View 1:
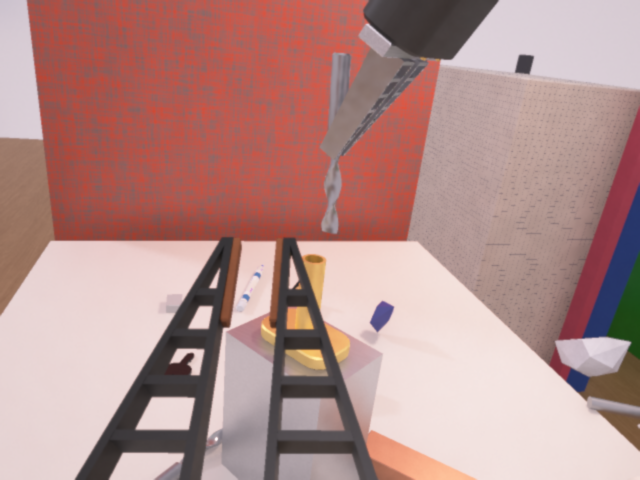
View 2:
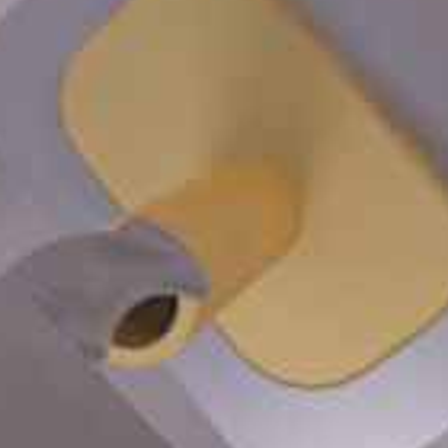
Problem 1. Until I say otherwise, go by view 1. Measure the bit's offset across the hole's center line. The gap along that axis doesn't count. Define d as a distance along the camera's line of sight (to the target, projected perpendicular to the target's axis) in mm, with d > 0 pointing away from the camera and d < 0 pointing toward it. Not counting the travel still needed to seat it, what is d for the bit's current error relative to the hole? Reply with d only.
9
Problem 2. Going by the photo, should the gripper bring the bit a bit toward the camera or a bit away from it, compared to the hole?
A bit toward the camera, 9 mm.
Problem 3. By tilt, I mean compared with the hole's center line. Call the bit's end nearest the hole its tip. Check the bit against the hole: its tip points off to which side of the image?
Right
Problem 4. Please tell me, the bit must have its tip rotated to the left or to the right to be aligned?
To the left.
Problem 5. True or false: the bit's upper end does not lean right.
true
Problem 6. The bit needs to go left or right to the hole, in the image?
Left
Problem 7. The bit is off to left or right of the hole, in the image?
Right
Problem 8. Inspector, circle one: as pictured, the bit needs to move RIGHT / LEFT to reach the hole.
Left
